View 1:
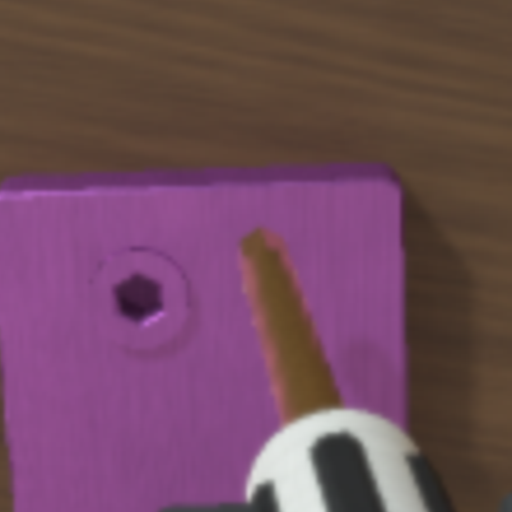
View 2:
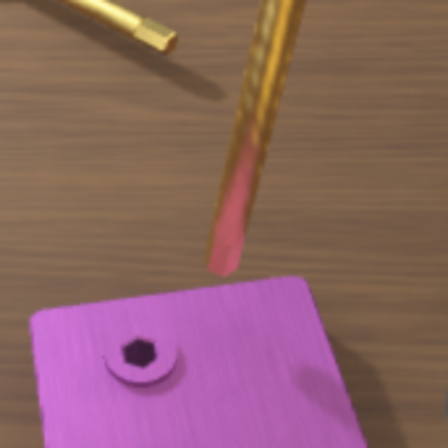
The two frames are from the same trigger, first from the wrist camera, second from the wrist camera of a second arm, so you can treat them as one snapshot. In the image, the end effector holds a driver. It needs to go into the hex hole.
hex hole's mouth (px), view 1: (139, 300)
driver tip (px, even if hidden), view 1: (261, 250)
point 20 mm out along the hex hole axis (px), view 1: (127, 342)
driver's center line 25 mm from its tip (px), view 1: (281, 314)
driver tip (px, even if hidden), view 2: (220, 264)
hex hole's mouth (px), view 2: (140, 351)
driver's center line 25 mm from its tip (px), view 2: (241, 177)
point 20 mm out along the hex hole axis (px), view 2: (138, 284)
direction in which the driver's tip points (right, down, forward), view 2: [-0.06, 0.71, 0.70]
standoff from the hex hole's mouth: 11 mm
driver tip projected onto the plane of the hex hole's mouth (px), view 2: (218, 302)
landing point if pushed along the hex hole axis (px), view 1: (262, 229)
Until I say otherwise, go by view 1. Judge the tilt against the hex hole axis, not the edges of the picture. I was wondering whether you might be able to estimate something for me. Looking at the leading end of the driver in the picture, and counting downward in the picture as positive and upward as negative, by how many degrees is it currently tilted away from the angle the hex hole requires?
-4°
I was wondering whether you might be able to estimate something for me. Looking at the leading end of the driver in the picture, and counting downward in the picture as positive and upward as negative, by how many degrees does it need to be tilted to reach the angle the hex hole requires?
+4°
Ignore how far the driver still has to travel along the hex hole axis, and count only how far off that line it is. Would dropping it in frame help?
Yes
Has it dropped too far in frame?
No
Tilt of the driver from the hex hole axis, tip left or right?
left
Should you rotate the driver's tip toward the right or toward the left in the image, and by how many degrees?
Toward the right, 6°
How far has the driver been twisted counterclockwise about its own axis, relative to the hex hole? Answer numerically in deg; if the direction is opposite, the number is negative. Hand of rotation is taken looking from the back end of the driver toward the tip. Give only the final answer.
0
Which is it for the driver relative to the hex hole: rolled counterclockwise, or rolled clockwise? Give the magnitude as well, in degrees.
0 degrees
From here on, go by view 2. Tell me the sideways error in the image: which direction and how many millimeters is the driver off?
Right, 15 mm
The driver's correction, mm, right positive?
-15 mm
